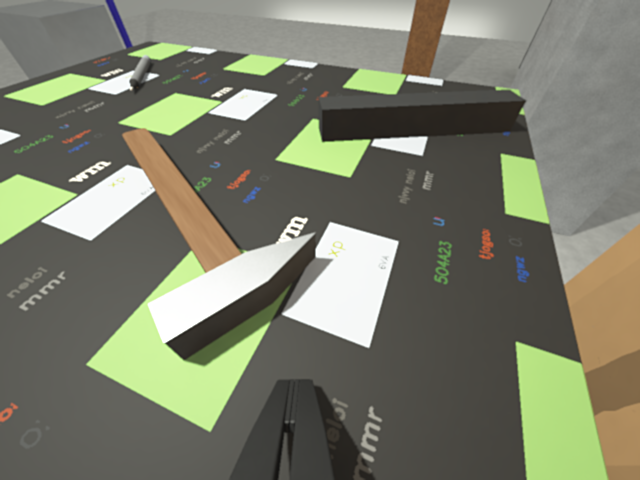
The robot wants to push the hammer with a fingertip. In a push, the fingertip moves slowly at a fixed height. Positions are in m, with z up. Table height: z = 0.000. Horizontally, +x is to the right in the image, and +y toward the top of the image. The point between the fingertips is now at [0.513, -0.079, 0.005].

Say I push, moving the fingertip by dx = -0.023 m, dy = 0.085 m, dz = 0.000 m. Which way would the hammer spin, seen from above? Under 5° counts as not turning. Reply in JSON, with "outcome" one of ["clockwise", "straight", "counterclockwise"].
{"outcome": "counterclockwise"}

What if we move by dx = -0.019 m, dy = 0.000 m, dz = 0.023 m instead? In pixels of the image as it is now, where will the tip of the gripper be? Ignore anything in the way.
[242, 367]

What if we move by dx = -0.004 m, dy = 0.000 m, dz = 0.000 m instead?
[285, 383]

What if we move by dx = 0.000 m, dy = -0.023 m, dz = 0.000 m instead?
[291, 446]
